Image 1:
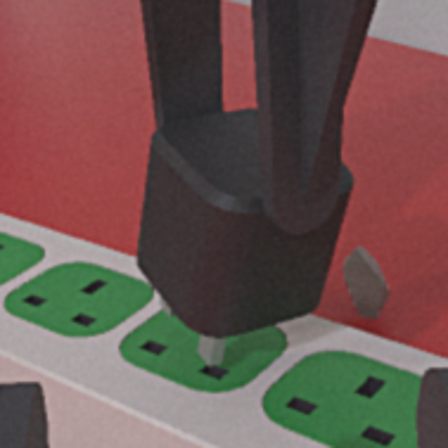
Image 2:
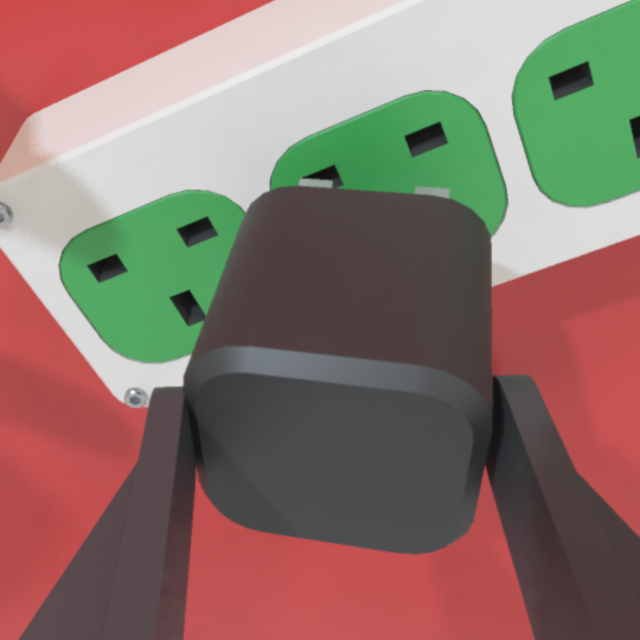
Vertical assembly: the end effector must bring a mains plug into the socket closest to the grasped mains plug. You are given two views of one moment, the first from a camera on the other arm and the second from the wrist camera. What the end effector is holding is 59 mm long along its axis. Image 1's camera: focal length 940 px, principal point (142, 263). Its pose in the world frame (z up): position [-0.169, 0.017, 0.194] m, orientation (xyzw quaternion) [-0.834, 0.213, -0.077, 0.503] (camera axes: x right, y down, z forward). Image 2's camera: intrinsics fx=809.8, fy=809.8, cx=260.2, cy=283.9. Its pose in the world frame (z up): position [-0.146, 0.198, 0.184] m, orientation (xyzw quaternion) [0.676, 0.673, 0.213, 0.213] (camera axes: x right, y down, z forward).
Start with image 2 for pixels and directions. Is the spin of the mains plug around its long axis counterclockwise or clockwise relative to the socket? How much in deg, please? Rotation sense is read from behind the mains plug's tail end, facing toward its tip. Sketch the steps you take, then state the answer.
Across its tip, its midline runs from (302, 224) to (444, 236)
Matched to the socket, that would run from (307, 245) to (441, 213)
So it's rolled about 22° clockwise
Answer: clockwise, 22°

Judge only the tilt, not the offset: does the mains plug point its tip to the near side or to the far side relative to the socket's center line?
near side

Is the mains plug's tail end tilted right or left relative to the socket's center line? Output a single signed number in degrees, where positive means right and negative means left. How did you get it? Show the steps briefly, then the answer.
Tip at (371, 230)
50 mm back along its center line: (337, 424)
If it were straight, that would be at (409, 404)
The difference has a component of 75.9 px left
At about 6.59 px/mm, that's 75.9 / 6.59 = 11.5 mm
Its tail end leans asin(11.5 / 50) = 13° that way, so its tip points right
Answer: -13

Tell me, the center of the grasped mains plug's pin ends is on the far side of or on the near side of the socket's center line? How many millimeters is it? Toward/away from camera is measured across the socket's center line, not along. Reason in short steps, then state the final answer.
Image 2: tip at (371, 230), socket at (389, 199)
Image 1: tip at (217, 326), socket at (202, 343)
Let g be the gap along the axis, d the offset away from image 2's camera, and s the offset to the right in image 2
s ≈ -4.9 mm
In image 2 it looks 5.1 mm out along the axis: 0.51 g + 0.86 d + 0.02 s = 5.1
In image 1 it looks 4.8 mm out along the axis: 0.83 g + 0.38 d + 0.41 s = 4.8
Solving: g = 7.5 mm, d = 1.6 mm
Answer: far side, 1.6 mm
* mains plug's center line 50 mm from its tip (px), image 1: (247, 179)
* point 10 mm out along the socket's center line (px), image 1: (200, 314)
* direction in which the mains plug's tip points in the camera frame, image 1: [-0.10, 0.79, 0.60]
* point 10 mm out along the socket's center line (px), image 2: (396, 224)
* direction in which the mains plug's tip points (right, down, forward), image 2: [0.21, -0.65, 0.73]
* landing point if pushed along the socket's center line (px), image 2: (367, 211)
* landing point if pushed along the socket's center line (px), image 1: (218, 347)
